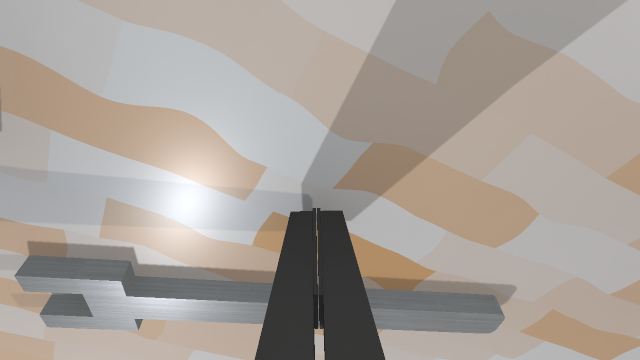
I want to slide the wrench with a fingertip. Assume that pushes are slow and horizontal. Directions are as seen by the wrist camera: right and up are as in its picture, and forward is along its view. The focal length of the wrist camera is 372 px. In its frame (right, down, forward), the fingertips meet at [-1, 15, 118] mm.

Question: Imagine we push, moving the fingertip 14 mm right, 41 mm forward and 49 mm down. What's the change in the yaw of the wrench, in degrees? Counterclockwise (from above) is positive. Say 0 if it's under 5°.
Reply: -20

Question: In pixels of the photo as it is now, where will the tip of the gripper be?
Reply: [350, 329]

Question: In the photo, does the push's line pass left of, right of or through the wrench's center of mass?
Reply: Right of it
